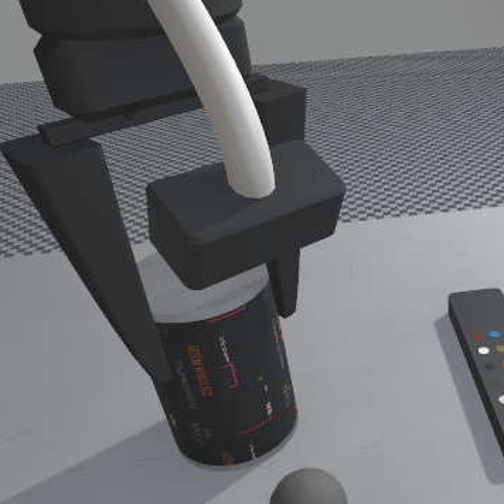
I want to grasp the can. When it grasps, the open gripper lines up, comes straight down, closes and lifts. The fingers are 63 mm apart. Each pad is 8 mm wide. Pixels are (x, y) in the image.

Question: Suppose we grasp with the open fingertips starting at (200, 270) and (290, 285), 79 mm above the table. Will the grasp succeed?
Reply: No
